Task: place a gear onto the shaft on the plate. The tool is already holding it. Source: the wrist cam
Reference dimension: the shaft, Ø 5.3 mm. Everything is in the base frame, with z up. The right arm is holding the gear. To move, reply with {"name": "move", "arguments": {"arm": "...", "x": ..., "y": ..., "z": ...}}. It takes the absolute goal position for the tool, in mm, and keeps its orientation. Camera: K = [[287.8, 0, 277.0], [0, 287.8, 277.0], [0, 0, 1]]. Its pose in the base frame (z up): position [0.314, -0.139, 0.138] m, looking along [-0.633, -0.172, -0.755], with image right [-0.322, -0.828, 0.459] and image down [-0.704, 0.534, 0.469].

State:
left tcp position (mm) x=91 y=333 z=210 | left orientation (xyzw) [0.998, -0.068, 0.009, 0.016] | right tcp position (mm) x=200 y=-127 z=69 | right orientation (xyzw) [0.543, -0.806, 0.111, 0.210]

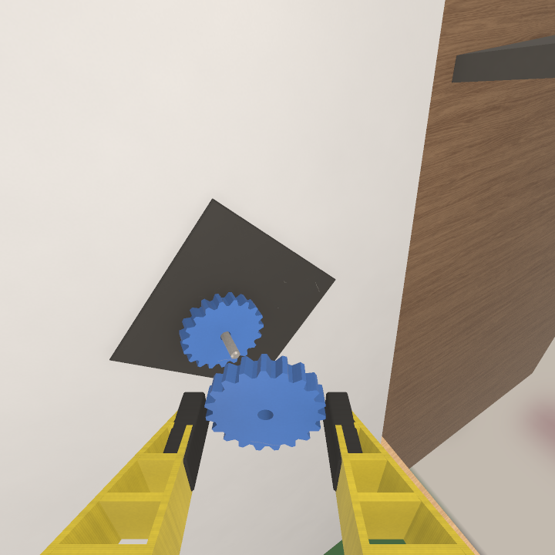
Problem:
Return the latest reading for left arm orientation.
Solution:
[0.998, -0.068, 0.009, 0.016]
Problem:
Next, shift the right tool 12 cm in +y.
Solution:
{"name": "move", "arguments": {"arm": "right", "x": 200, "y": -7, "z": 69}}
